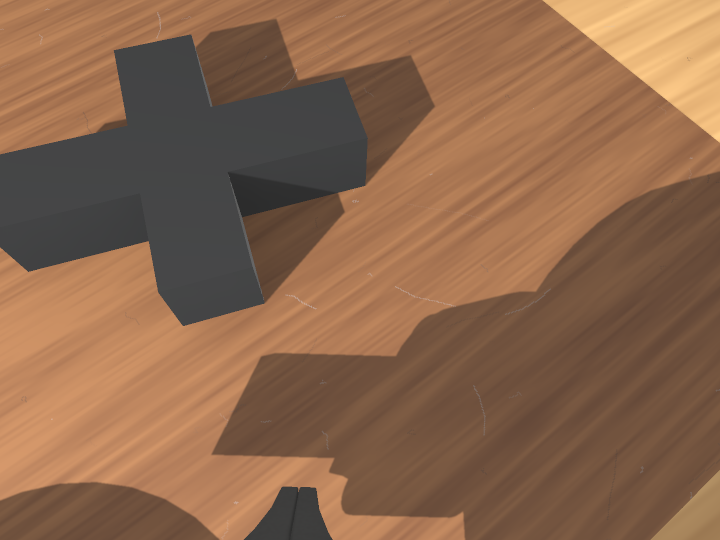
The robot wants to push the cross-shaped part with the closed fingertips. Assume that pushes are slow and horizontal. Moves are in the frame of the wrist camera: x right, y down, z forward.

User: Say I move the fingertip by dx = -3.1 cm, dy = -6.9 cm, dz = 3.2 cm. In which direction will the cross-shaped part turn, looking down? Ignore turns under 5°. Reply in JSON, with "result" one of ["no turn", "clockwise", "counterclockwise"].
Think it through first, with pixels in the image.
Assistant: The push goes from (299, 502) to (189, 184).
In the image, it goes mostly up.
The center of mass is at (187, 173).
The push's line passes through the center of mass.
Pushing up, through the center of mass, slides it with almost no turn.
Answer: {"result": "no turn"}

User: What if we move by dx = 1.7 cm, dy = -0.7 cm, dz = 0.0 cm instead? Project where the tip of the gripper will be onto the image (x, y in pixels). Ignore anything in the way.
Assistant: (384, 468)
